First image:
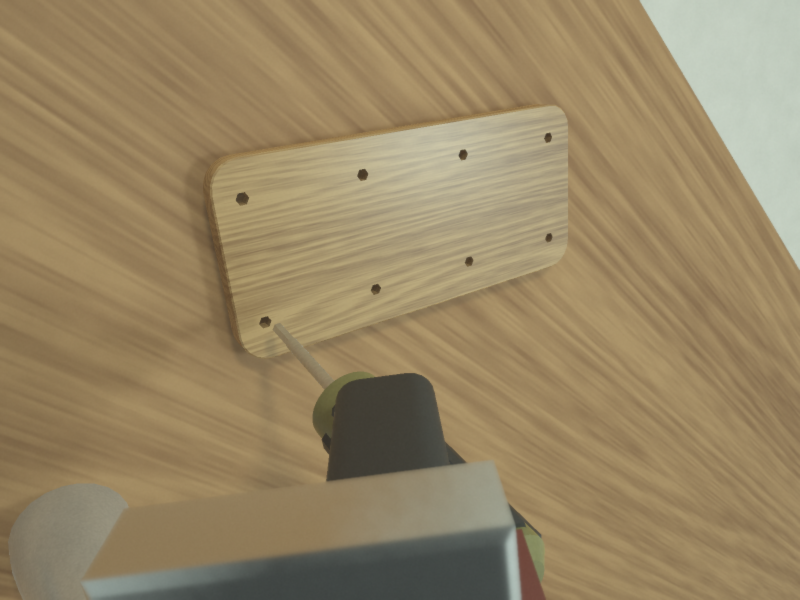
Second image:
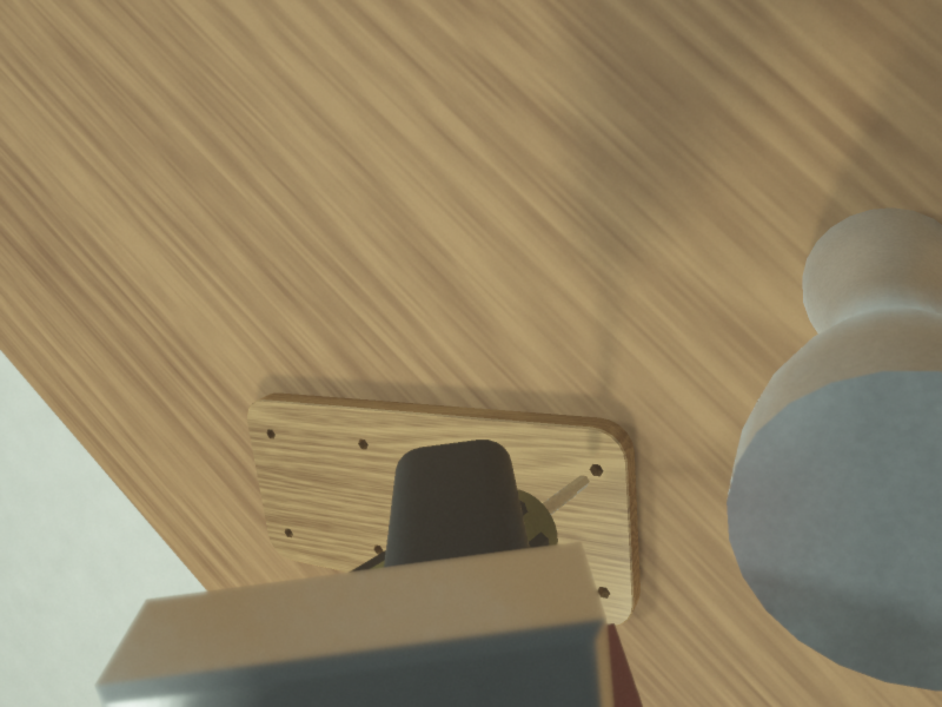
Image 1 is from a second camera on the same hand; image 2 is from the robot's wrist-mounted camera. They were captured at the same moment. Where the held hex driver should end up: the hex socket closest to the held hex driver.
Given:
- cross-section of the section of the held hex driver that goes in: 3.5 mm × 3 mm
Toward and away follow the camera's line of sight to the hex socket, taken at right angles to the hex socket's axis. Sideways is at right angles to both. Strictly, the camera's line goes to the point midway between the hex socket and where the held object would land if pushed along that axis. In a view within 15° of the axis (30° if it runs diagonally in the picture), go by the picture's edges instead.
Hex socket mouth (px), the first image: (265, 322)
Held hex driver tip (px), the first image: (277, 327)
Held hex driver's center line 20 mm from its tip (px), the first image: (306, 360)
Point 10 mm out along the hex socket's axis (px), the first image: (277, 332)
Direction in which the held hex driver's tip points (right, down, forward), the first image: [-0.54, -0.41, 0.73]
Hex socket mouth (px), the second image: (596, 470)
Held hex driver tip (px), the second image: (583, 480)
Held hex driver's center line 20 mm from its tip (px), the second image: (556, 502)
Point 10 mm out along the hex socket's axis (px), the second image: (584, 485)
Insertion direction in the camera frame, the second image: [0.45, -0.28, 0.85]
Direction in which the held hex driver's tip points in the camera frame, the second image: [0.48, -0.11, 0.87]
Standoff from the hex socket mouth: 7 mm
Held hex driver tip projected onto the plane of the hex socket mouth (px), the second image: (591, 470)
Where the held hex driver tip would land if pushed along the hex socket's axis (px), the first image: (269, 320)
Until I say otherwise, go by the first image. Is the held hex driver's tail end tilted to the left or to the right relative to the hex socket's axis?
Right
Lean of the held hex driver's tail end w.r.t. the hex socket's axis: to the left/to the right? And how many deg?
Right, 2°
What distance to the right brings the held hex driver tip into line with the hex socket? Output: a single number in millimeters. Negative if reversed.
-1
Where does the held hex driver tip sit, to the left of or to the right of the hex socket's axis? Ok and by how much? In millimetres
Right, 1 mm
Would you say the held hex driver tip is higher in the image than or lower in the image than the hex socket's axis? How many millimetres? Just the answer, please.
0 mm
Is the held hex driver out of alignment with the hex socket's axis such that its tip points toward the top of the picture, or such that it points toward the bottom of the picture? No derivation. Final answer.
Up
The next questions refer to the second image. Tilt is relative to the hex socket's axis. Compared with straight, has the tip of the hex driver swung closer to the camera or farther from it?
farther
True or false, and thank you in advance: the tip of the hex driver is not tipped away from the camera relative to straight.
False
